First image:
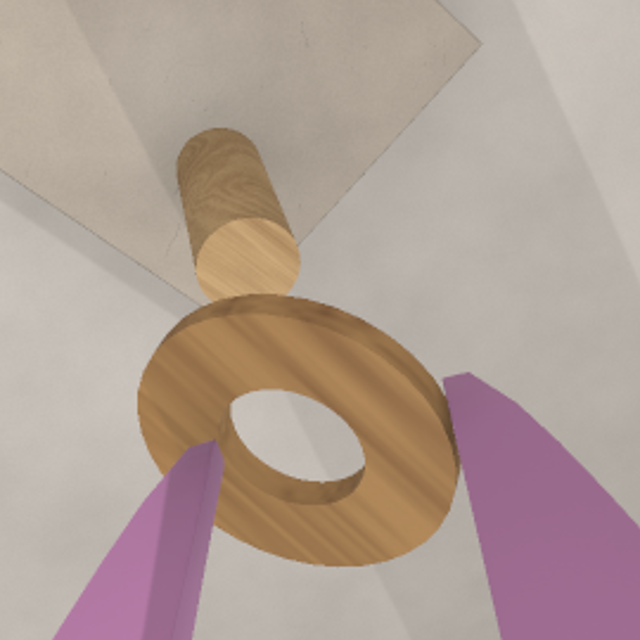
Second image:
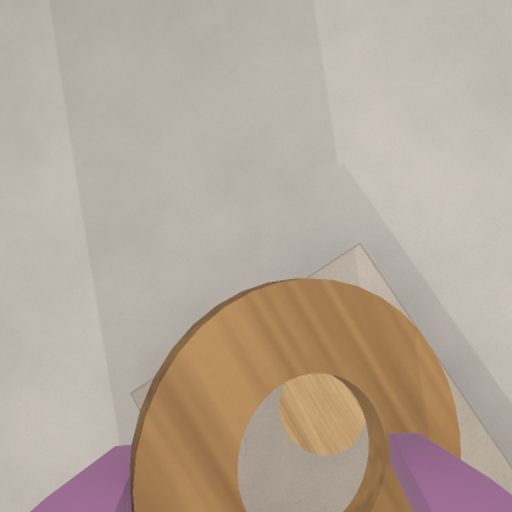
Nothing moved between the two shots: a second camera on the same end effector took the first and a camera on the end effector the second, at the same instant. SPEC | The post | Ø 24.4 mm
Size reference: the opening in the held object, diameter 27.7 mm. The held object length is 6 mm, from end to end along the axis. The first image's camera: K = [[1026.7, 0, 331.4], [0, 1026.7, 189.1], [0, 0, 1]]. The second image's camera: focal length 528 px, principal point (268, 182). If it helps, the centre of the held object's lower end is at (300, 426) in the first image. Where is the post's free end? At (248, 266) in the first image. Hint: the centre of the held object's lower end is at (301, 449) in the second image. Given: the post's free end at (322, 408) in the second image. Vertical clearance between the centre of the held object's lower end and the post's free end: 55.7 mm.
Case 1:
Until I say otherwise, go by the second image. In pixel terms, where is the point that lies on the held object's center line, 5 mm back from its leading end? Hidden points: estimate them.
(313, 457)

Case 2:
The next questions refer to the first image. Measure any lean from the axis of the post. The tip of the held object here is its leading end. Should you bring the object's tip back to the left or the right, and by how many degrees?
The left, 29°

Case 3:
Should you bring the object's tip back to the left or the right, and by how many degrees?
The left, 29°

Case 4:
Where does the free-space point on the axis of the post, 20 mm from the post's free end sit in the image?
(261, 307)

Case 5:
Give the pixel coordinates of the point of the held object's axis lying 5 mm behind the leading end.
(292, 445)

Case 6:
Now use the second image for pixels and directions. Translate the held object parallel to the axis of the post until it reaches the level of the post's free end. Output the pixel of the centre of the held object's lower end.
(320, 386)

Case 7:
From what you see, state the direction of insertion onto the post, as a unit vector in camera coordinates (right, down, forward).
[0.16, 0.17, 0.97]

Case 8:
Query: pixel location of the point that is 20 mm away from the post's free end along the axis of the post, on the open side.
(317, 428)

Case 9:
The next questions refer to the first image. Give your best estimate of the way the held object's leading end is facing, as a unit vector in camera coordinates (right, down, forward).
[0.28, -0.50, 0.82]

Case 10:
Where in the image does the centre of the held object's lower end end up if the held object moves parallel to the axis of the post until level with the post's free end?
(257, 286)

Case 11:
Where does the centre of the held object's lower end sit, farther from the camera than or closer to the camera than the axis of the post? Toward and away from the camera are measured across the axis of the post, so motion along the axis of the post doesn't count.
Farther

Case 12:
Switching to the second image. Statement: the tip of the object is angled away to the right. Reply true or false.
false

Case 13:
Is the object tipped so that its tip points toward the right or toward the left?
Its tip points toward the left.
